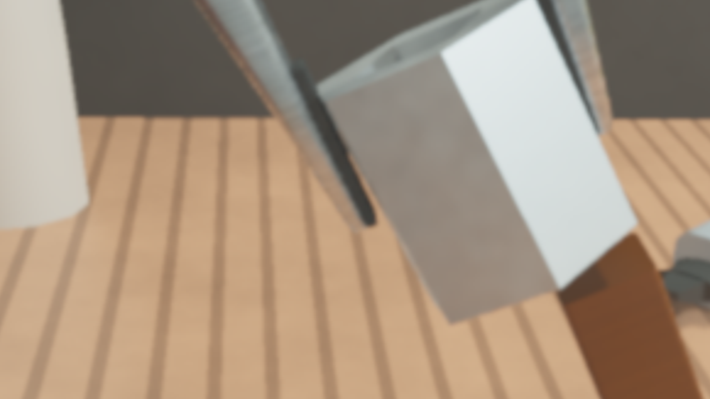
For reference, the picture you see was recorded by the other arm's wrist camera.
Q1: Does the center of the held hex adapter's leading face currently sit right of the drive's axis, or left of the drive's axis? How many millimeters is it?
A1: Left, 8 mm

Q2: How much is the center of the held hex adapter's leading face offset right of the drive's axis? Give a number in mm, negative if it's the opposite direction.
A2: -8

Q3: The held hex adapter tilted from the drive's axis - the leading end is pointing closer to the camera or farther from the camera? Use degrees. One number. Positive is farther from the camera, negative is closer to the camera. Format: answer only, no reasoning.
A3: -6

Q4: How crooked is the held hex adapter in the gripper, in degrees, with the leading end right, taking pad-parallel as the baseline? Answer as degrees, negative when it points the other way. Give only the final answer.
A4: 4

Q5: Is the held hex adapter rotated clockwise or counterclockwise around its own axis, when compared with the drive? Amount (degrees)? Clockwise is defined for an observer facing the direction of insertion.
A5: Clockwise, 22°

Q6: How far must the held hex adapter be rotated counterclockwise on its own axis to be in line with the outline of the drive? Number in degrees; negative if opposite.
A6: 22

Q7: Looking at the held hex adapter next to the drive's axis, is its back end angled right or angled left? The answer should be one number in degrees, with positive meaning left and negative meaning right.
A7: 4

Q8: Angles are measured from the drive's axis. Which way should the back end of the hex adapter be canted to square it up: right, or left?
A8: It should be canted right.

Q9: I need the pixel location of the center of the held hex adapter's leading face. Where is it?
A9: [530, 262]

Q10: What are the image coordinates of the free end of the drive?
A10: [599, 267]

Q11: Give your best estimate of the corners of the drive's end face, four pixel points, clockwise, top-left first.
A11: [544, 267], [635, 230], [658, 267], [561, 307]

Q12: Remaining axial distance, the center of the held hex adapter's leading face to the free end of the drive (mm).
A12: 4 mm

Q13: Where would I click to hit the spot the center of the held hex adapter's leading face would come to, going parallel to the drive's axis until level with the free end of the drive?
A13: [542, 290]

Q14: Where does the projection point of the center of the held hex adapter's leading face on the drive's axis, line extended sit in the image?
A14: [588, 239]

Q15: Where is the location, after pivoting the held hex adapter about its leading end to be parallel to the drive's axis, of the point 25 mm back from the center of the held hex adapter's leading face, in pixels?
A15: [452, 73]
